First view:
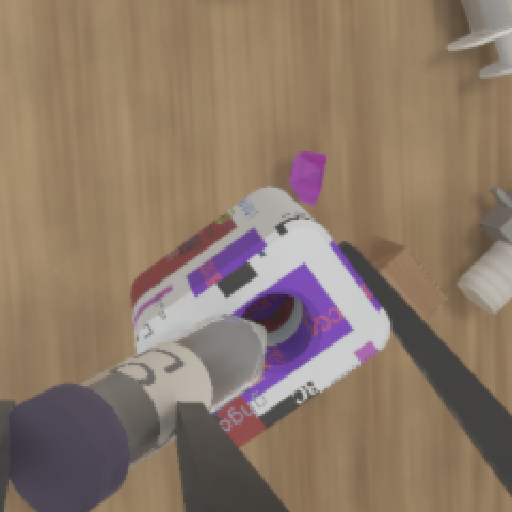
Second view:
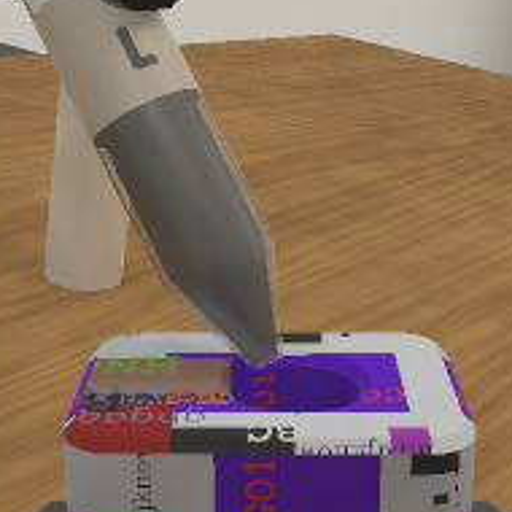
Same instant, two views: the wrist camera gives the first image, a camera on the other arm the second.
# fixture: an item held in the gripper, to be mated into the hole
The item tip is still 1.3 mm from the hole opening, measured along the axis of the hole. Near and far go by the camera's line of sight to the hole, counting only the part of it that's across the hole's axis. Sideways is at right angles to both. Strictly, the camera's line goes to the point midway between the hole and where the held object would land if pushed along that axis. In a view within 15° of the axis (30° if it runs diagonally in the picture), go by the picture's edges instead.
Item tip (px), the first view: [258, 333]
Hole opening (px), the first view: [277, 331]
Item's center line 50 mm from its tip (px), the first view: [139, 405]
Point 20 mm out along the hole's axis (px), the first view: [295, 363]
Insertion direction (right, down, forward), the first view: [-0.01, -0.18, 0.98]
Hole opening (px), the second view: [295, 380]
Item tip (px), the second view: [268, 363]
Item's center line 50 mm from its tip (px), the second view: [109, 42]
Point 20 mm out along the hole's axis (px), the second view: [296, 237]
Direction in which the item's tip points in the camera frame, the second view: [0.45, 0.89, -0.10]
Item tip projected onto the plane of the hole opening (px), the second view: [268, 372]
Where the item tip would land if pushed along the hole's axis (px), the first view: [257, 331]
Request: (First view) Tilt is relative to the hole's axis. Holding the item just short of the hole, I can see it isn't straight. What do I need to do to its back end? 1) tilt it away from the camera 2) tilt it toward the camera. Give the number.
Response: 1
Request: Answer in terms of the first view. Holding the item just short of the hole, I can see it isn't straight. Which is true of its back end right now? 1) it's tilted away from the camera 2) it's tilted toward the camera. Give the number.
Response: 2
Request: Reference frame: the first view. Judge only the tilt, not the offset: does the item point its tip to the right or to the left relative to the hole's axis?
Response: Right
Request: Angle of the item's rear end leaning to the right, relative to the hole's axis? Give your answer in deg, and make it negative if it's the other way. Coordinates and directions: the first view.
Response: -30
